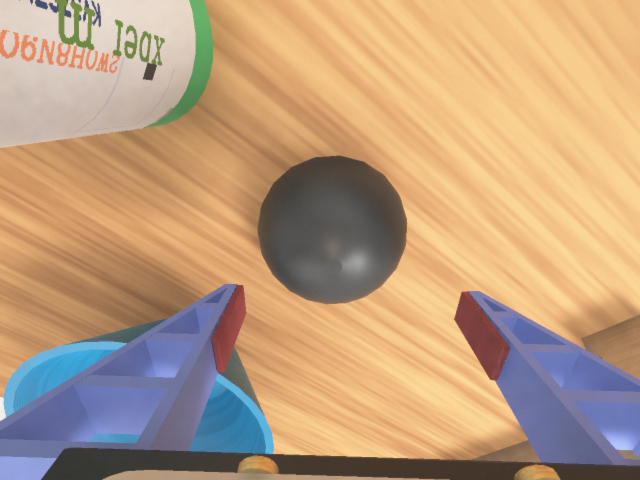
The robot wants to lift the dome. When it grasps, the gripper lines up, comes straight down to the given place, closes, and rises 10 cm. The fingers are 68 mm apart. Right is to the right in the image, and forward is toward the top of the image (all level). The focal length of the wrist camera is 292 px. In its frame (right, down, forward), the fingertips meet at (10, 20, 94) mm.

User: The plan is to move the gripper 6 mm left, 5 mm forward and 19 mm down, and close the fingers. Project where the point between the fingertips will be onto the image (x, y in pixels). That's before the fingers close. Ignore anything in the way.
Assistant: (331, 259)

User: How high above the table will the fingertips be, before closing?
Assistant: 20 mm

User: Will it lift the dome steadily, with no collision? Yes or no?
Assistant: No
